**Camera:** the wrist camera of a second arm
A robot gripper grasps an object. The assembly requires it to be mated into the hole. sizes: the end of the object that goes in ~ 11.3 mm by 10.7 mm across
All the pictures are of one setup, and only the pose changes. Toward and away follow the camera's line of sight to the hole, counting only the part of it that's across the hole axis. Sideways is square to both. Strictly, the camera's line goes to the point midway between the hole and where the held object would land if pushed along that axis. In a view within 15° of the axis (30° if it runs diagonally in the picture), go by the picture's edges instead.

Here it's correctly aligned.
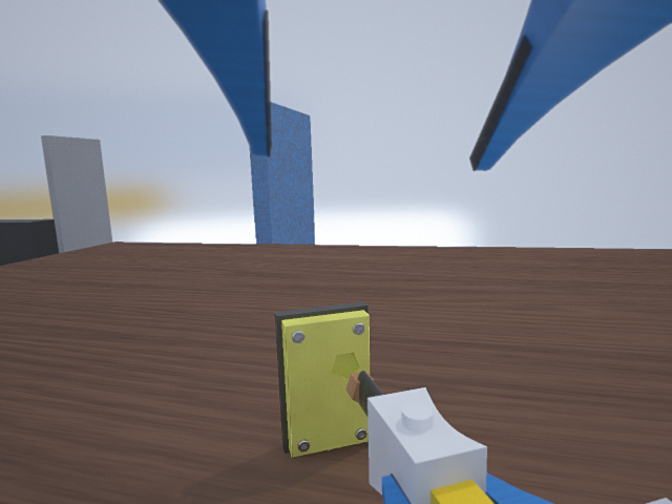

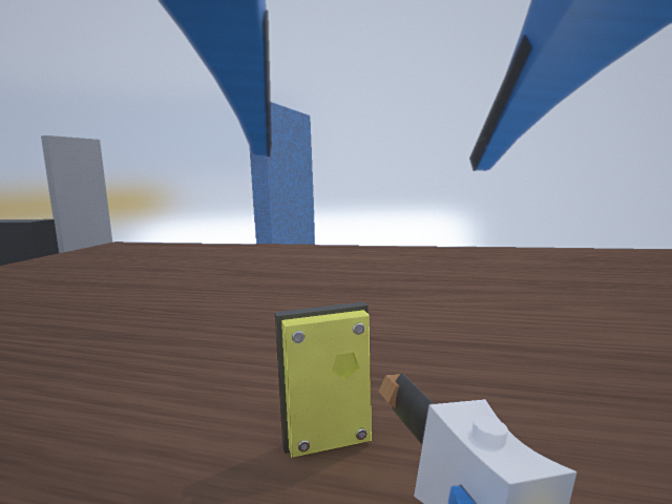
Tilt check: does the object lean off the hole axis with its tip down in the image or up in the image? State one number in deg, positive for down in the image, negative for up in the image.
-3

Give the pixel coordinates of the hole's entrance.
(345, 365)

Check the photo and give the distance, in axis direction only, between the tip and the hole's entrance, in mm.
30.4

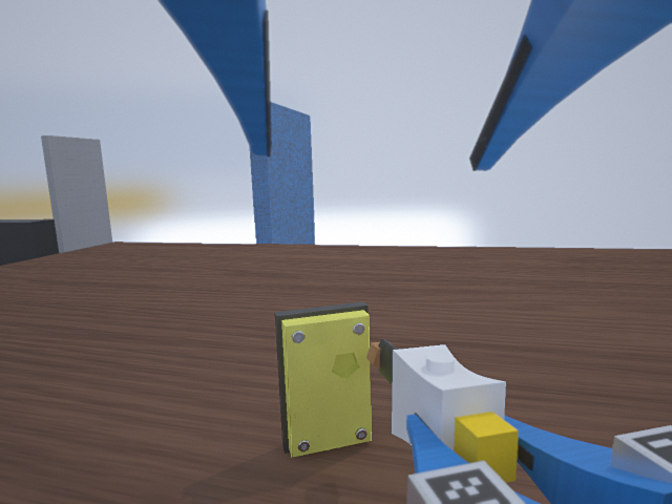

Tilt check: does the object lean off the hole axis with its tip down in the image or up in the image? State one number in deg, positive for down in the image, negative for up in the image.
3

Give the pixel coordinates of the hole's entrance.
(345, 365)

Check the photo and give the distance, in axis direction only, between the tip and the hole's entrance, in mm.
7.1

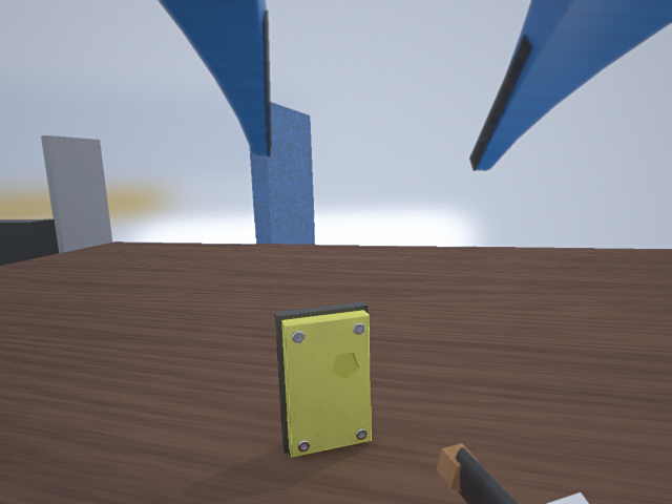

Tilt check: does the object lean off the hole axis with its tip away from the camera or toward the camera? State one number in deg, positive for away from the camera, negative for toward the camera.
0

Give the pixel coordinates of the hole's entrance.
(345, 365)

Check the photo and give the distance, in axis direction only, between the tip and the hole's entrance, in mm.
67.5

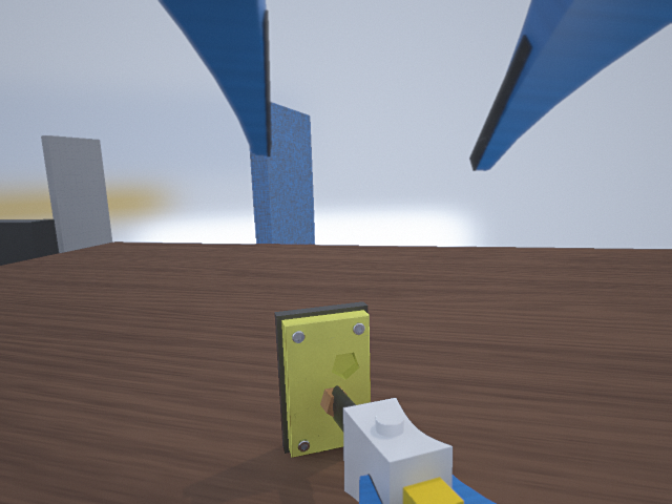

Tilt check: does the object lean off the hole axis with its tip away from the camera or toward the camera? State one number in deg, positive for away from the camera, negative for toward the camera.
0

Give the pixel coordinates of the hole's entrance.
(345, 365)

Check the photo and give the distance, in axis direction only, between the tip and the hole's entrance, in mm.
6.5

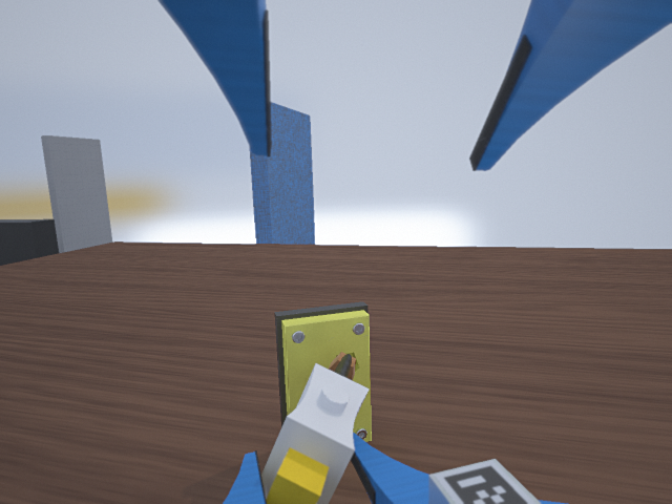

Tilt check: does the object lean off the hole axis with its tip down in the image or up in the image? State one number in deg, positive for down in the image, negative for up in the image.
-1

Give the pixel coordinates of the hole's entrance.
(345, 365)

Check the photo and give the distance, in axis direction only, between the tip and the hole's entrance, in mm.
5.0

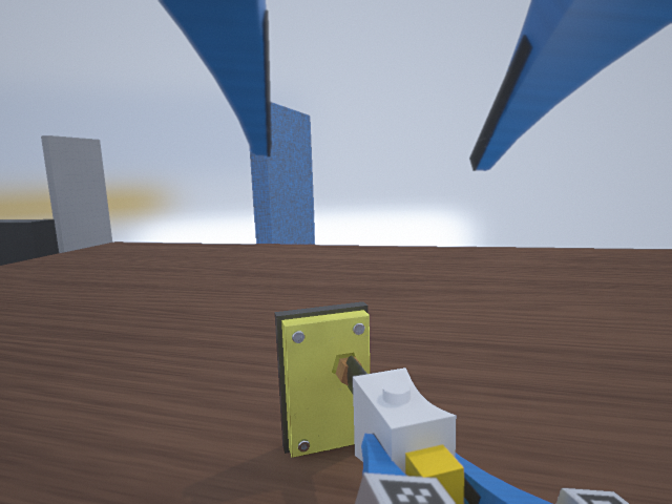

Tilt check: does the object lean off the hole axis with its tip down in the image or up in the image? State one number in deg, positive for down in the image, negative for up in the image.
0

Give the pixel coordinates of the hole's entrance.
(345, 365)

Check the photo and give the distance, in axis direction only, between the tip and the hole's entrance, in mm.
2.3

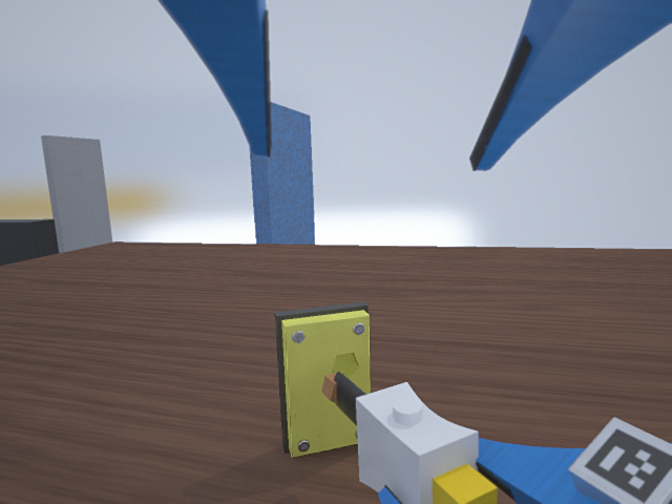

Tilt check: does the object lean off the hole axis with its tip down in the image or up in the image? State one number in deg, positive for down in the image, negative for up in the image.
0

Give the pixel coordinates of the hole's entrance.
(345, 365)

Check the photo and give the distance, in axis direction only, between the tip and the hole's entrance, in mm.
11.9
